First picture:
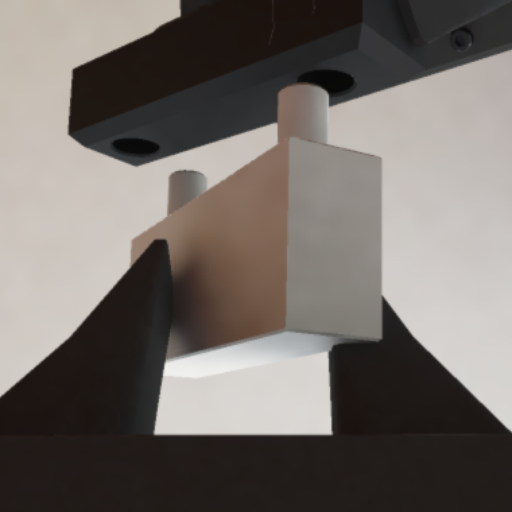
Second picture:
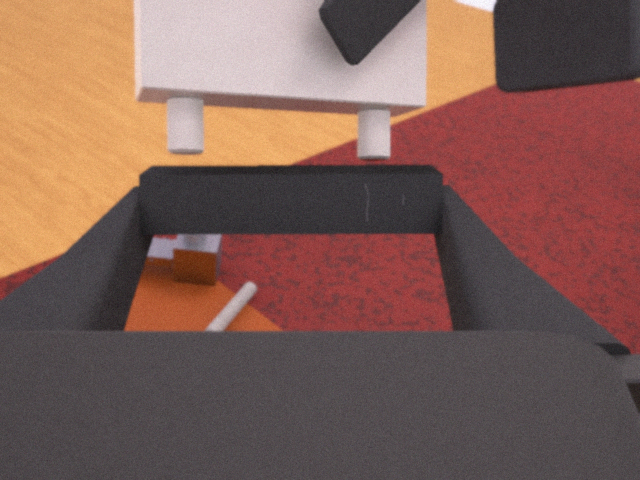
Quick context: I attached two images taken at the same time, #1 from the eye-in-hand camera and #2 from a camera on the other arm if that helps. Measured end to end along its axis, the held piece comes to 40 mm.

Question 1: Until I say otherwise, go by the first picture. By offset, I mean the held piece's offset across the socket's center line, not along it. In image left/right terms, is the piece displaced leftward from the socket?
No

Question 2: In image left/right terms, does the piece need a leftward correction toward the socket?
Yes

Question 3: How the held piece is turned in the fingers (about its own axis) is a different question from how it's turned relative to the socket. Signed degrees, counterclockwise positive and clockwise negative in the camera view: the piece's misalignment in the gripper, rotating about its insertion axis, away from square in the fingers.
-30°

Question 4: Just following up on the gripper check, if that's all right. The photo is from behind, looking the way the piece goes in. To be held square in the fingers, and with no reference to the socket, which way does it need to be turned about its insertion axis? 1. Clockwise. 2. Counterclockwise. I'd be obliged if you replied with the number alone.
2

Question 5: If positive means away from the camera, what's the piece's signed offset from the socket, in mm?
+3.5 mm

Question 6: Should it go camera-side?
Yes.

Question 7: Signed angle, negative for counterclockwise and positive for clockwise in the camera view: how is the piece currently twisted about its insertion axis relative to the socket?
-21°
